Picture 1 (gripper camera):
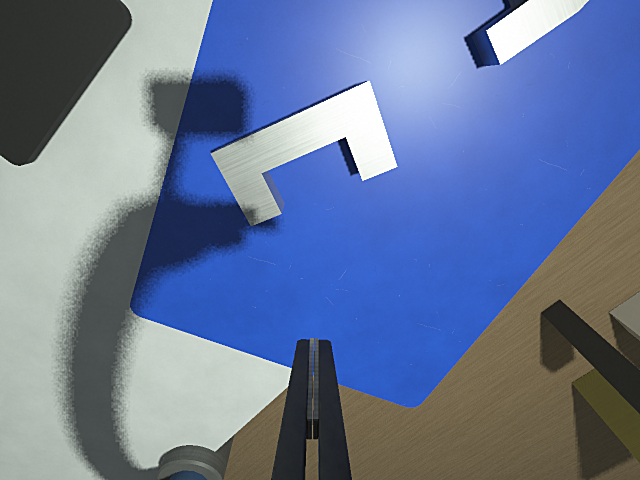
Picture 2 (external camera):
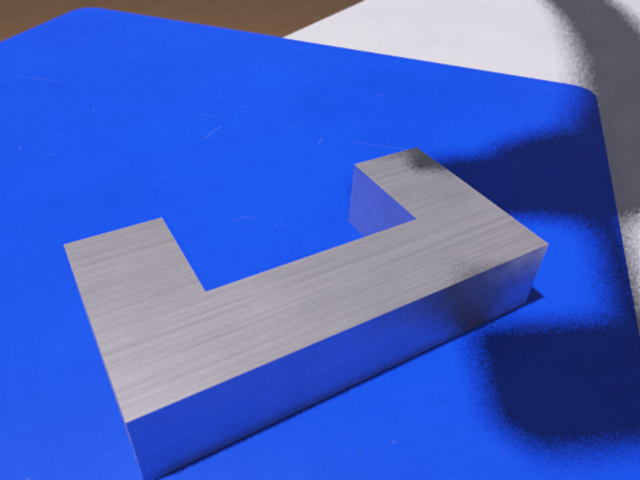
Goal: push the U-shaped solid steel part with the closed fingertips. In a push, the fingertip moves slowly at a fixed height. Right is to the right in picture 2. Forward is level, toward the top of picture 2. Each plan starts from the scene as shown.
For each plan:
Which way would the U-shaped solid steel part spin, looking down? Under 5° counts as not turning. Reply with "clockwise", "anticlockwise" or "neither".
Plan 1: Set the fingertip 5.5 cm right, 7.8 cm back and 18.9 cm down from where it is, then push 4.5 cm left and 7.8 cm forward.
anticlockwise
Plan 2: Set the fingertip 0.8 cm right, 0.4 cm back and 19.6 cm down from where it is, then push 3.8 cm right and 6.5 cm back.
clockwise
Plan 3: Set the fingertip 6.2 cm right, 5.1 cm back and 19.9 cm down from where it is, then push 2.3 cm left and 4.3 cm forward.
anticlockwise
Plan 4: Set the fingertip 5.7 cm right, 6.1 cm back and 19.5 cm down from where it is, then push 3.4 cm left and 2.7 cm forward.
neither
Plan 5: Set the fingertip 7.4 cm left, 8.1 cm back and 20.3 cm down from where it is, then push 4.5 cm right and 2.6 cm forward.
neither
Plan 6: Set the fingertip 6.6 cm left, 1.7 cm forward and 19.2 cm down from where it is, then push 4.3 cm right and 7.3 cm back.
anticlockwise
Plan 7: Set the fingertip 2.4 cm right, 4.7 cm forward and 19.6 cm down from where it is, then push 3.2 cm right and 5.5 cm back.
clockwise
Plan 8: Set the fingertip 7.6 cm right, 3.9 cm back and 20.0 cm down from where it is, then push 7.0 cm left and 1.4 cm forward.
anticlockwise
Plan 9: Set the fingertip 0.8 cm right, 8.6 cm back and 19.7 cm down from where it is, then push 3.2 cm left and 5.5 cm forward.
clockwise
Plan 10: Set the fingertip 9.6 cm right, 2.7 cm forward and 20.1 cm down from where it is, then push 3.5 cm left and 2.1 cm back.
neither
